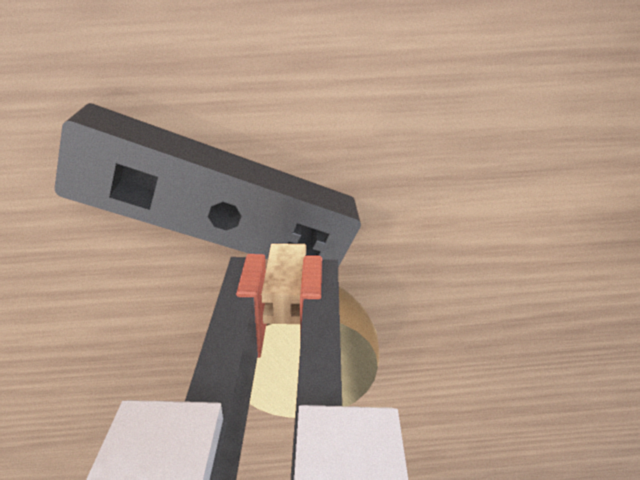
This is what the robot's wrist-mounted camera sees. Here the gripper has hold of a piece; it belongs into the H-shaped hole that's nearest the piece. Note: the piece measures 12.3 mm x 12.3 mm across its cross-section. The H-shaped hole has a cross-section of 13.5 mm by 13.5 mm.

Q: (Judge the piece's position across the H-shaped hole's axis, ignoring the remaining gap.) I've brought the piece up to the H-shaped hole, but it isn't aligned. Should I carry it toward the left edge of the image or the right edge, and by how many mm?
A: The right edge, 7.1 mm
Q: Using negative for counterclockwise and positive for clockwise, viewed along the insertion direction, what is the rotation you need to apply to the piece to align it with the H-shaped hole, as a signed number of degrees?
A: +21.7°
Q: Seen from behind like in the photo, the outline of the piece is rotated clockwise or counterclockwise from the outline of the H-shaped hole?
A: counterclockwise
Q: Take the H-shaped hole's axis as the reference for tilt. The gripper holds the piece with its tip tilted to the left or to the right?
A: The tip is tilted to the right.
